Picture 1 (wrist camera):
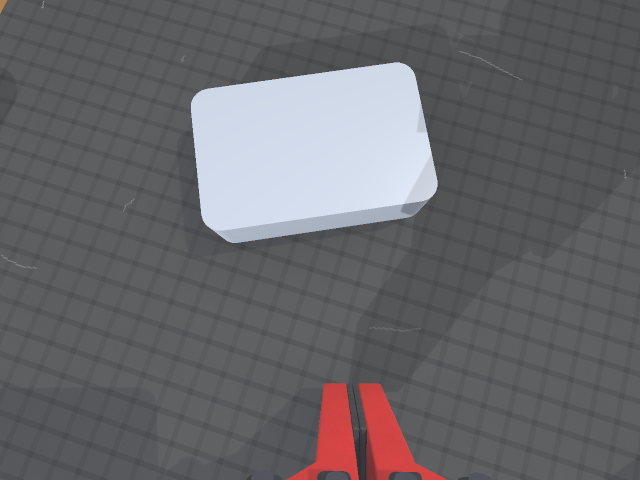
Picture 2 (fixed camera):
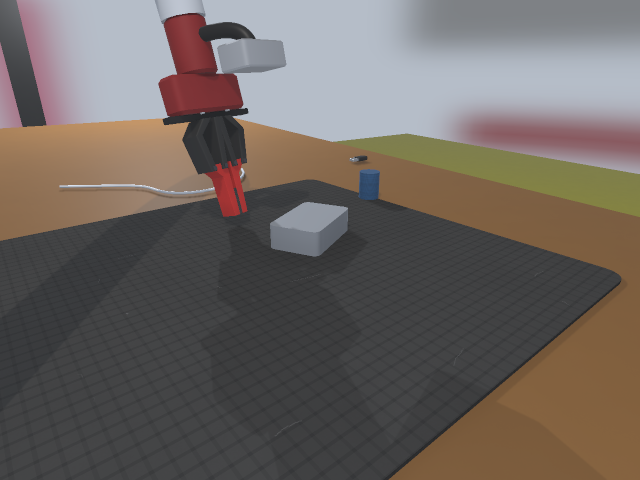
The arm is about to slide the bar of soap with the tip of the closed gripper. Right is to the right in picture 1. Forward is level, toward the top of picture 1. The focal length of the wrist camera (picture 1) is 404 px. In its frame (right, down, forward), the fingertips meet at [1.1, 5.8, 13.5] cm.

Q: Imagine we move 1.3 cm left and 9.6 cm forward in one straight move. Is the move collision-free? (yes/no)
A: no

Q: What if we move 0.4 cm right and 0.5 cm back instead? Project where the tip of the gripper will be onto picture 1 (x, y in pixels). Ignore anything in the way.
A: [365, 427]
